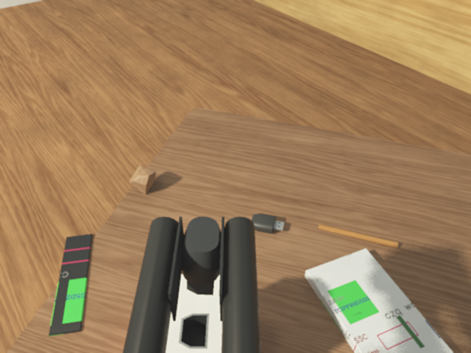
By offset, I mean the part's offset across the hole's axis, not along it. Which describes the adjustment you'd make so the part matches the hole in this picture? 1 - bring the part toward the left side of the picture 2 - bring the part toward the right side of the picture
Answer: 1

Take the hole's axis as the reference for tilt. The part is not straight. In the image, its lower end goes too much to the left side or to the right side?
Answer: left

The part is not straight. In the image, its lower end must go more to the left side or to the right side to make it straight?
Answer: right

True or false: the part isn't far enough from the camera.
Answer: False
